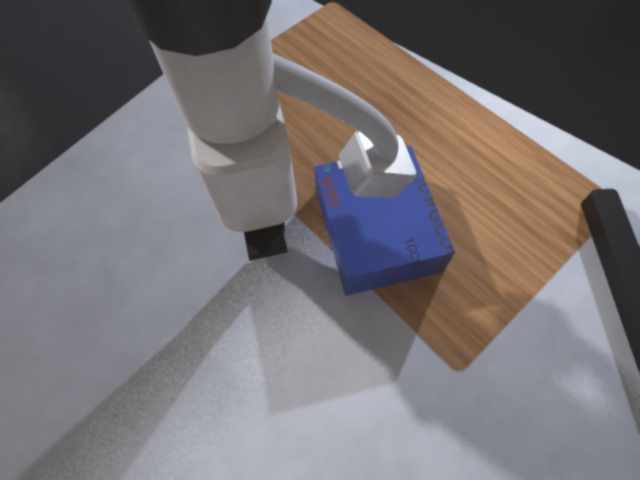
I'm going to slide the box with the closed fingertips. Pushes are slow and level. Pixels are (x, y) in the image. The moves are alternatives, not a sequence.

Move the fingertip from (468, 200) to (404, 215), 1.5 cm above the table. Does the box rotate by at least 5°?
No.

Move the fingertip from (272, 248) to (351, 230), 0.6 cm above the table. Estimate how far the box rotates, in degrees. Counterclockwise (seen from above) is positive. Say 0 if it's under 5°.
0

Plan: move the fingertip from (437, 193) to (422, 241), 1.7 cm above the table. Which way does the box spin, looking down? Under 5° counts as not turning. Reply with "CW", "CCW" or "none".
CW

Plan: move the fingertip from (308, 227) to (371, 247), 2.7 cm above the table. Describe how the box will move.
It slides, and turns counterclockwise by about 25° (seen from above).

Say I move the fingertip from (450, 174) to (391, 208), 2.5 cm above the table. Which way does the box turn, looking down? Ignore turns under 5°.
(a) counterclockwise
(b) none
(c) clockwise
b

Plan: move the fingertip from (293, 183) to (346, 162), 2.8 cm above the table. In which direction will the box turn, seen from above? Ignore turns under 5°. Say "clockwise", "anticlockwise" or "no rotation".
clockwise
